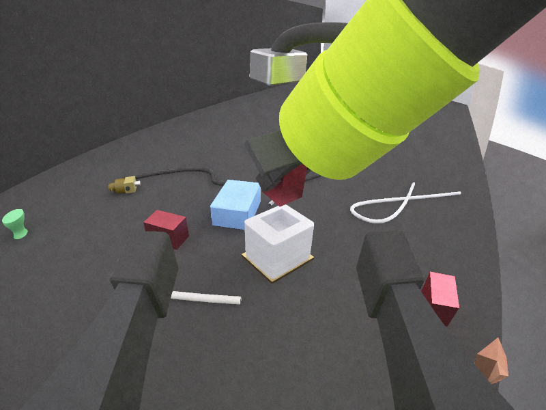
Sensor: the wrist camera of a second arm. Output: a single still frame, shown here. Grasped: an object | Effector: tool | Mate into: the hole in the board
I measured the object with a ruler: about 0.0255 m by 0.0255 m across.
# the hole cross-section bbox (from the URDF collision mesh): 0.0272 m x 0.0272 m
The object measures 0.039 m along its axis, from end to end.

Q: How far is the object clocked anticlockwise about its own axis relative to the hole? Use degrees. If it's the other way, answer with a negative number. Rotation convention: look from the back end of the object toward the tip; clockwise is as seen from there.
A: -1

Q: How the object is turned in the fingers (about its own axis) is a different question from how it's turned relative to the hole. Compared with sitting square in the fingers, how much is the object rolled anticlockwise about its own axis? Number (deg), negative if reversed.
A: 0

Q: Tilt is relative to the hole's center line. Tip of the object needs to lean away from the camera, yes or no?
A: No

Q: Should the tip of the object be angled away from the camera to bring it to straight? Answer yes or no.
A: no

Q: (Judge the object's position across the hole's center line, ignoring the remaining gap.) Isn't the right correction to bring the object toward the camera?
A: Yes

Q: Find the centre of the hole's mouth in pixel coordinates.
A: [280, 219]

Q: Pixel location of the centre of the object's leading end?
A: [281, 194]

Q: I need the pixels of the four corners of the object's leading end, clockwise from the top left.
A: [261, 191], [283, 182], [302, 197], [279, 207]

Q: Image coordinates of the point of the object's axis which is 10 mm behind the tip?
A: [283, 185]

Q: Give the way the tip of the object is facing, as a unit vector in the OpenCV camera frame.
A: [-0.07, 0.78, 0.62]

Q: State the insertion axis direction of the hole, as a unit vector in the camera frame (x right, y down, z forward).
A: [-0.01, 0.85, 0.52]

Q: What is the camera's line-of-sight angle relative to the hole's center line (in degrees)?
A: 55

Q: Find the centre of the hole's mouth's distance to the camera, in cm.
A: 28.3 cm

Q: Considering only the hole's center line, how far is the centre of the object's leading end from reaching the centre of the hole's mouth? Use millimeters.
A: 25.5 mm

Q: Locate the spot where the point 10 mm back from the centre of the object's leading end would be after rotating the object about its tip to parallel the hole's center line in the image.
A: [282, 184]

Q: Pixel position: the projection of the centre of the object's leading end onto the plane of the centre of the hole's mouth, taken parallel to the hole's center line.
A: [280, 218]

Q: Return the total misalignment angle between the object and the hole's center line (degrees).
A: 8
